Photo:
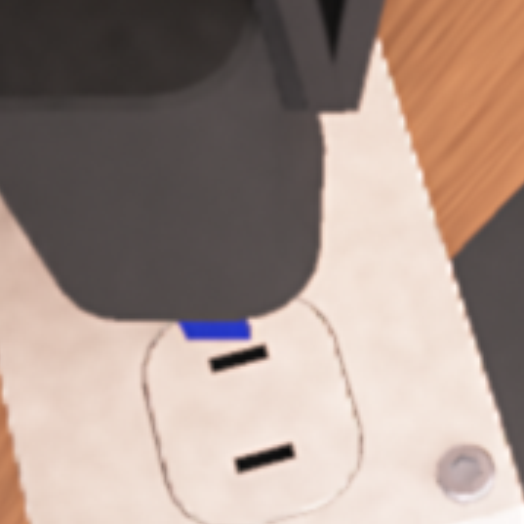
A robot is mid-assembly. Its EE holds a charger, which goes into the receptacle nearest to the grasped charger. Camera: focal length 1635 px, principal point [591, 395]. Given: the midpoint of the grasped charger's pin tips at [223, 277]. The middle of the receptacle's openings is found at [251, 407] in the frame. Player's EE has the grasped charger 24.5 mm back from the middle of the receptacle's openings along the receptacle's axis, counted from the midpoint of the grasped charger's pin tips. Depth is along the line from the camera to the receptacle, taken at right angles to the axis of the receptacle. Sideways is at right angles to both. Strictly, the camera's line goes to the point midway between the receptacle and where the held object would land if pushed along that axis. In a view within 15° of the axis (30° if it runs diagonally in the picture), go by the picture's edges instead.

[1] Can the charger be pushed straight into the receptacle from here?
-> Not yet. Twist the charger 16 degrees counterclockwise, as seen from its rear end. Shift the charger 2.5 mm left and 3.8 mm toward the camera. Then guide it straight in.
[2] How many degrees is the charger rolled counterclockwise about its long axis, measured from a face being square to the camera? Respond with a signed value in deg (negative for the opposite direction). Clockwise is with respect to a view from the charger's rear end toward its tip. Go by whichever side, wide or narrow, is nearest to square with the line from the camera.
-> -23
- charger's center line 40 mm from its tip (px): [130, 55]
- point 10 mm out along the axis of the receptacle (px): [237, 373]
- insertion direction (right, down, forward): [-0.04, 0.37, 0.93]
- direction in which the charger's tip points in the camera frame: [-0.03, 0.37, 0.93]
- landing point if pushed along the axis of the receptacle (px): [260, 371]
